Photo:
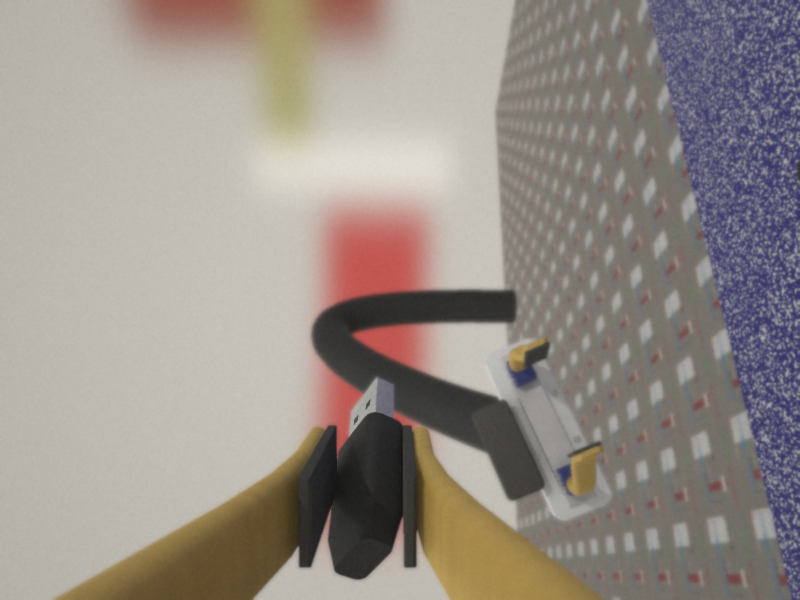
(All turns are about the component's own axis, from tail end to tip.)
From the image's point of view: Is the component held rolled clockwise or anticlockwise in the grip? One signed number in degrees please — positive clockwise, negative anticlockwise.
31
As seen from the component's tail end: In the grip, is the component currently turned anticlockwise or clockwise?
clockwise
